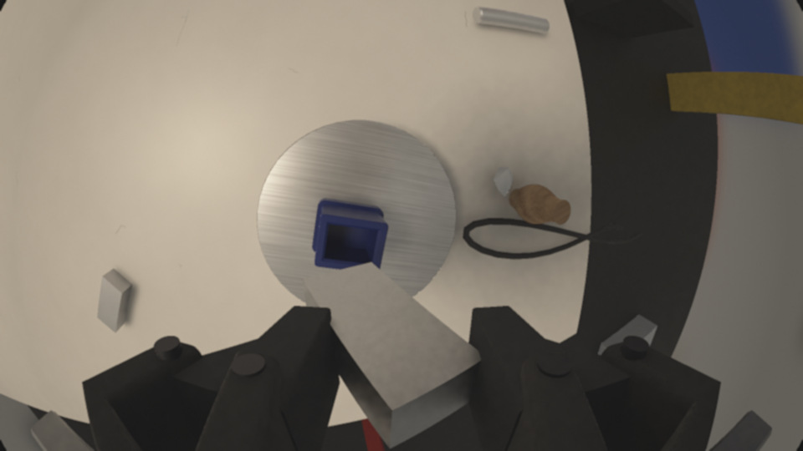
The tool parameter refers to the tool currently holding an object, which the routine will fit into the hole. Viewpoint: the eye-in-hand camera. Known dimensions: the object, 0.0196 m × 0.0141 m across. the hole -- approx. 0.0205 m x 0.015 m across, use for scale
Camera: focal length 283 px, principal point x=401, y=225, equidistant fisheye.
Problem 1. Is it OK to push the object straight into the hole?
No. Tilt the object's rear end 19° left and 8° closer to the camera, pivoting on its leading end. Roll it 12° clockwise, as seen from its rear end. Shift the object 6.4 mm right and 1.5 mm farther from the camera. Then push it straight in.
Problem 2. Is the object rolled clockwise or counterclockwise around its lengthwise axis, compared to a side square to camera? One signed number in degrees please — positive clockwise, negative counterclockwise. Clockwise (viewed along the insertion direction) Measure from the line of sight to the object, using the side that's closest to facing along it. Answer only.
28
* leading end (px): x=339, y=292
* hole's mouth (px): x=351, y=245
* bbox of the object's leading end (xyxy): [302, 262, 371, 322]
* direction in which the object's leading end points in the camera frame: [-0.56, -0.32, 0.77]
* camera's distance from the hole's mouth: 11.6 cm
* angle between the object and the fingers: 36°
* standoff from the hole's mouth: 41.4 mm
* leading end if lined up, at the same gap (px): x=363, y=293
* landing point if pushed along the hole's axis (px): x=335, y=244
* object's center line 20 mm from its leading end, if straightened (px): x=344, y=336
